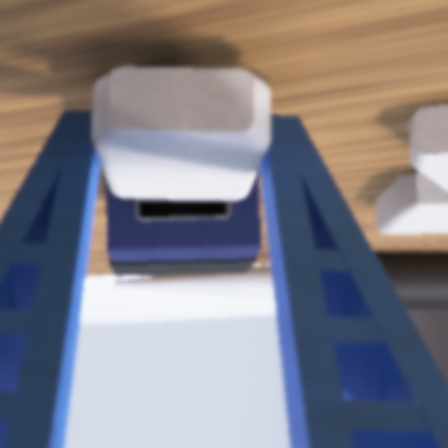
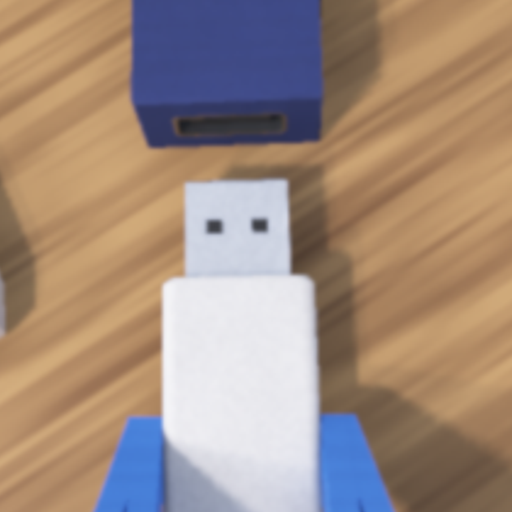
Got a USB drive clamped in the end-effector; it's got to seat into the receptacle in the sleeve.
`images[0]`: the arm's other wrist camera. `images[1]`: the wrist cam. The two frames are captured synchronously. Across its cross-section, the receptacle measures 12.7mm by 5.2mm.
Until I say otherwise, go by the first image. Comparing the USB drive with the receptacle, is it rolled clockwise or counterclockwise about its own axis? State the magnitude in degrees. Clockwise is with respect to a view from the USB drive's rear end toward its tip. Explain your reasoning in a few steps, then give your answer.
Across its tip, its midline runs from [135, 183] to [224, 185]
Matched to the receptacle, that would run from [135, 185] to [224, 183]
So it's rolled about 3° clockwise
=> 3° clockwise
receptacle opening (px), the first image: [182, 198]
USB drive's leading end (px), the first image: [179, 184]
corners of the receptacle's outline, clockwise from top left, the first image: [137, 181], [227, 179], [228, 215], [138, 218]
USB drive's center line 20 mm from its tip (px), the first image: [180, 156]
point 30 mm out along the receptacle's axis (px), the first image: [186, 161]
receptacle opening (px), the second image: [230, 124]
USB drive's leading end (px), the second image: [236, 185]
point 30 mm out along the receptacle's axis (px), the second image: [233, 372]
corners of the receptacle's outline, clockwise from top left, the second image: [175, 118], [282, 114], [283, 131], [180, 134]
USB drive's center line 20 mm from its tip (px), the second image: [239, 352]
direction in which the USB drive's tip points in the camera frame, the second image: [-0.02, -0.96, 0.27]
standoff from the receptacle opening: 7.5 mm
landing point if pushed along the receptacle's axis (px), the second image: [235, 127]
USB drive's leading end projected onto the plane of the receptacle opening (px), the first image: [179, 192]

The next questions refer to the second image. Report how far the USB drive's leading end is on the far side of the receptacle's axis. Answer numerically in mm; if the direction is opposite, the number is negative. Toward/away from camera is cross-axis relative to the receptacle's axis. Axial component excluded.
0.9
